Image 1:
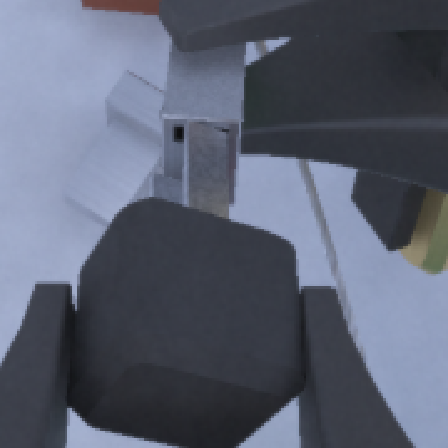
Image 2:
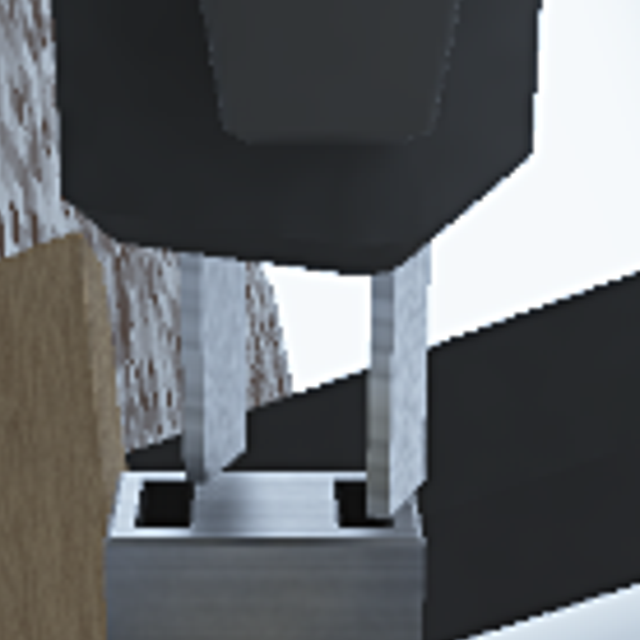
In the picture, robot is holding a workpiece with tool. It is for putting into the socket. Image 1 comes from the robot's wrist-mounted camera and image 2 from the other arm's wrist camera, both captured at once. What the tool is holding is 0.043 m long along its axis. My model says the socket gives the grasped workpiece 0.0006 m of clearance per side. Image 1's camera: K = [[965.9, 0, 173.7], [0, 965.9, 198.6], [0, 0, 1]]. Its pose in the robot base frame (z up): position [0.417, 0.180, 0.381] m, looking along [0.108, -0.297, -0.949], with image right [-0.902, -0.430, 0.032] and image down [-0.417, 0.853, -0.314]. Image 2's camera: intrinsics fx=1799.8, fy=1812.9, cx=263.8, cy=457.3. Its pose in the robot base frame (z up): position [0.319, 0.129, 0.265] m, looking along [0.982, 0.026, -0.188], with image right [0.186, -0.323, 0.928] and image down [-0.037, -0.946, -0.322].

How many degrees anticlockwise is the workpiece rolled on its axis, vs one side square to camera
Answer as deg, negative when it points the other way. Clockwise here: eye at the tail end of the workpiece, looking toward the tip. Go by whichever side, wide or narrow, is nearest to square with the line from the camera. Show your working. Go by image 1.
Across its tip, its midline runs from (168, 148) to (206, 160)
Square to the camera, that would run from (166, 154) to (208, 154)
So it's rolled about 25° clockwise
=> -25
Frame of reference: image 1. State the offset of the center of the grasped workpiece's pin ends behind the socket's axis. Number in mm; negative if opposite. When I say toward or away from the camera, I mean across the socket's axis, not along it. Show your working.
Image 1: tip at (187, 154), socket at (200, 164)
Image 2: tip at (303, 485), socket at (264, 503)
Let g be the gap along the axis, d the offset away from image 1's camera, and s the offset to the right in image 1
s ≈ -2.1 mm
In image 1 it looks -1.3 mm out along the axis: 0.74 g + 0.67 d + 0.01 s = -1.3
In image 2 it looks 2.6 mm across the axis (right is positive): -1.0 d - 0.05 s = 2.6
Solving: g = 0.5 mm, d = -2.5 mm
=> -2.5
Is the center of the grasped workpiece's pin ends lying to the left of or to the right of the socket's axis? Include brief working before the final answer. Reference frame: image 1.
Tip at (187, 154), socket at (200, 164)
Gap along the axis ≈ 0.5 mm
Pushed straight in, it lands at (187, 152)
Its miss has a component of 13.6 px to the left
Scale that way ≈ 6.54 px/mm
Offset = 13.6 / 6.54 = 2.1 mm
=> left
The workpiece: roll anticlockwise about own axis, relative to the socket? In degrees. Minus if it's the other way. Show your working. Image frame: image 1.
Across its tip, its midline runs from (168, 148) to (206, 160)
Matched to the socket, that would run from (166, 154) to (208, 154)
So it's rolled about 25° clockwise
=> -25
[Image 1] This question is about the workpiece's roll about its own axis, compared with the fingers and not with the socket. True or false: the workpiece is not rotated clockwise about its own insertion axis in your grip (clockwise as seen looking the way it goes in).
False
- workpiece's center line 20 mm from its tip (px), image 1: (185, 260)
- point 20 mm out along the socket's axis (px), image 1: (190, 269)
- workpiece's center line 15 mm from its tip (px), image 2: (305, 264)
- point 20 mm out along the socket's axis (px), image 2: (264, 194)
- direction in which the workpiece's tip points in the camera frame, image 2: [0.00, 0.91, 0.41]
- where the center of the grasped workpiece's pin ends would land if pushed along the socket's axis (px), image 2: (303, 492)
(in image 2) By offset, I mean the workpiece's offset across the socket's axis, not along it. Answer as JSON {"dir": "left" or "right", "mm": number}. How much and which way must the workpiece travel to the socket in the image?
{"dir": "left", "mm": 2.6}
